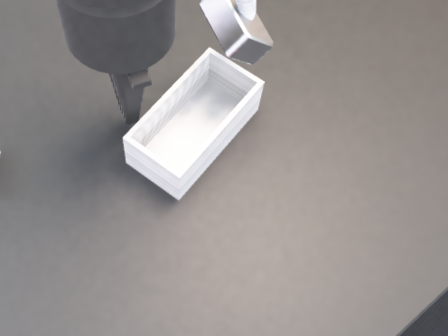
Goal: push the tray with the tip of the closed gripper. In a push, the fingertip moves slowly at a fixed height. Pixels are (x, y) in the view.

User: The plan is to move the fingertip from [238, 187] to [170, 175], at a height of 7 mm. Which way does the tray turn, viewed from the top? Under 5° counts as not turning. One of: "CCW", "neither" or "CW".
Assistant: CW
